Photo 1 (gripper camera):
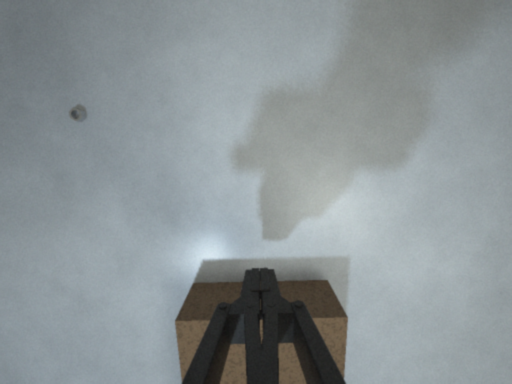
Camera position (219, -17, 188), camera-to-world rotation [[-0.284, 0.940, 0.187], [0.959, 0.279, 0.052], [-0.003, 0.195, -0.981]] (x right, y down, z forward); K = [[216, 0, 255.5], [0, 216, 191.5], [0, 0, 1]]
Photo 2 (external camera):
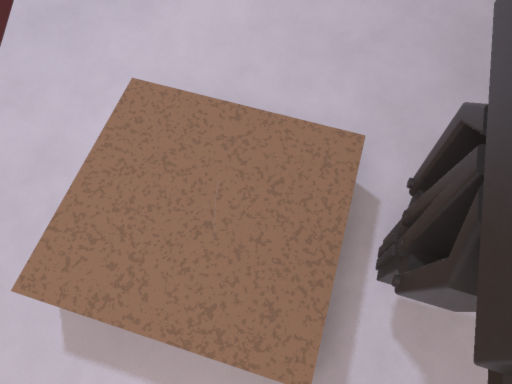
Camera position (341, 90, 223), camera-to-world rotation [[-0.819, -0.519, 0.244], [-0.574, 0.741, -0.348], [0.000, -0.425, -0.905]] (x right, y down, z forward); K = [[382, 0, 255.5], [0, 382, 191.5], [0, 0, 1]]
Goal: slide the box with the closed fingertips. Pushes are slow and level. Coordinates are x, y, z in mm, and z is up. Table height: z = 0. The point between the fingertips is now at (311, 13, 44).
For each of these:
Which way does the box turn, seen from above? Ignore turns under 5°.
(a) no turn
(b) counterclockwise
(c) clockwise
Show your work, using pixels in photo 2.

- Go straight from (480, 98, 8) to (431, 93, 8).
Center of mass: (209, 222)
Path: (55, 234) to (122, 274)
Looking along the push, its line passes 46 mm right of the center of mass.
Pushing on the right turns it counterclockwise.
Answer: b
